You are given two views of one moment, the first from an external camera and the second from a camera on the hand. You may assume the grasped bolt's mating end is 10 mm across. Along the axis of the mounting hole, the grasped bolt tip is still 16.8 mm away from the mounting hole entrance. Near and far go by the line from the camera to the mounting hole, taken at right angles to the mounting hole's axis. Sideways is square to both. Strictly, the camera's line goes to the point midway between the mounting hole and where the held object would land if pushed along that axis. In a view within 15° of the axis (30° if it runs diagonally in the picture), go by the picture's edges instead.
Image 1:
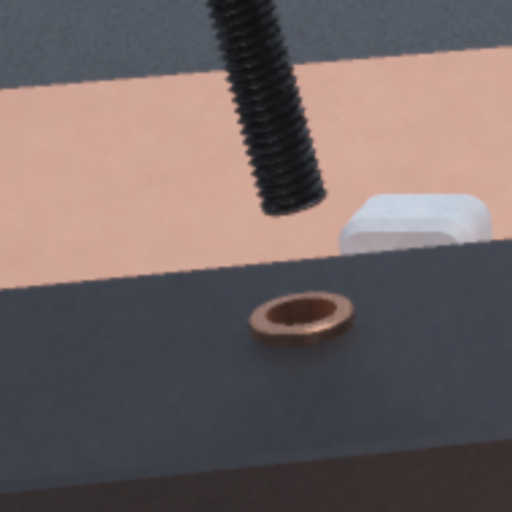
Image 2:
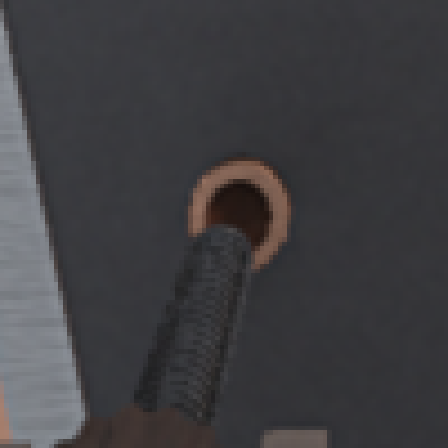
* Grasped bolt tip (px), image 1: (295, 204)
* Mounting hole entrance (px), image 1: (301, 311)
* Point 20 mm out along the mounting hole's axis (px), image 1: (287, 181)
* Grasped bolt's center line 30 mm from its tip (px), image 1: (242, 7)
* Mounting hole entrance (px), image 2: (237, 218)
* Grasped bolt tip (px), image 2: (219, 261)
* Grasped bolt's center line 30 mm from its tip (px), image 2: (168, 434)
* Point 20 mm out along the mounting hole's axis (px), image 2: (209, 282)
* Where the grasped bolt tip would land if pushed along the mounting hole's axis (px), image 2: (241, 209)
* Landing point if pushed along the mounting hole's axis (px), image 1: (307, 312)
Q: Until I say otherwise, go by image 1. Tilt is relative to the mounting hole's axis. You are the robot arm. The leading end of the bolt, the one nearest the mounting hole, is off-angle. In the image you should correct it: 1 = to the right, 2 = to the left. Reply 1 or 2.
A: 2
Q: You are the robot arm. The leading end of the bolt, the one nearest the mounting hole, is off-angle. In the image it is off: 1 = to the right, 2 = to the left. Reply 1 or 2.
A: 1
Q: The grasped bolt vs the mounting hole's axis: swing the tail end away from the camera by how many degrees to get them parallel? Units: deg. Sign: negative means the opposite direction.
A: -2.3
